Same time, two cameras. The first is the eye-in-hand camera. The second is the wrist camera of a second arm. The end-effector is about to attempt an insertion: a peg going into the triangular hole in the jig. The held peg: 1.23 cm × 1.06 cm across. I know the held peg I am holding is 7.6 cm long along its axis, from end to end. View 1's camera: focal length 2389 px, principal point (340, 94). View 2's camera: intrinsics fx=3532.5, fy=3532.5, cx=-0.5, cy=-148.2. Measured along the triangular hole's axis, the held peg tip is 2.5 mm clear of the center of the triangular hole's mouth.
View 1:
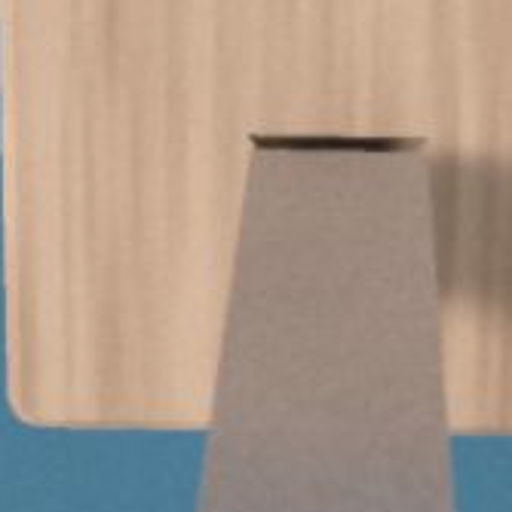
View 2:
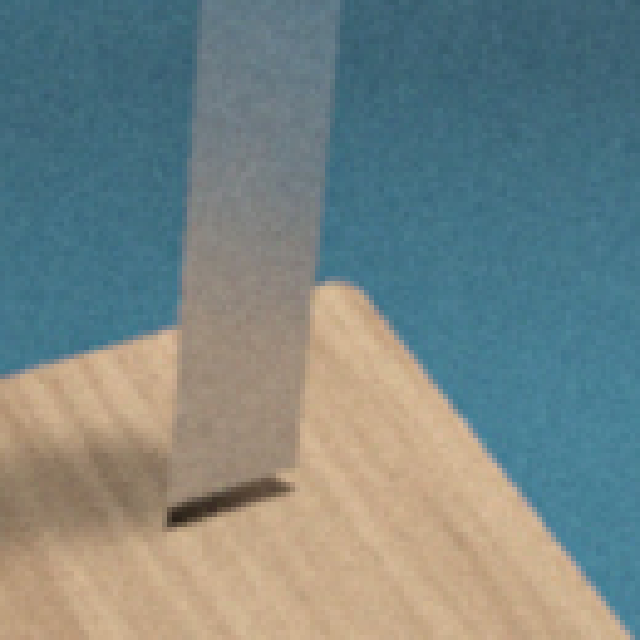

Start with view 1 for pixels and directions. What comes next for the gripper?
It's lined up and straight, so slide it straight in.
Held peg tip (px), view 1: (337, 198)
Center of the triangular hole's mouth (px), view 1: (337, 185)
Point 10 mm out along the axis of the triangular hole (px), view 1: (336, 232)
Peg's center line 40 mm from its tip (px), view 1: (329, 440)
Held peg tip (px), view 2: (213, 459)
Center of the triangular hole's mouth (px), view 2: (213, 482)
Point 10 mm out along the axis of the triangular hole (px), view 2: (219, 395)
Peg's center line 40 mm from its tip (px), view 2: (242, 87)
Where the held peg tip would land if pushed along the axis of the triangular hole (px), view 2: (212, 480)
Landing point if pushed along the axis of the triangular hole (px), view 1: (337, 187)
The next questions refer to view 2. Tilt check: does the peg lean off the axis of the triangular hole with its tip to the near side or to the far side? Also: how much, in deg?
0°
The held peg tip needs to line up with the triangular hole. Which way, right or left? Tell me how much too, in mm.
Right, 0.1 mm
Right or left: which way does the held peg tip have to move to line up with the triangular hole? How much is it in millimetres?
Right, 0.1 mm
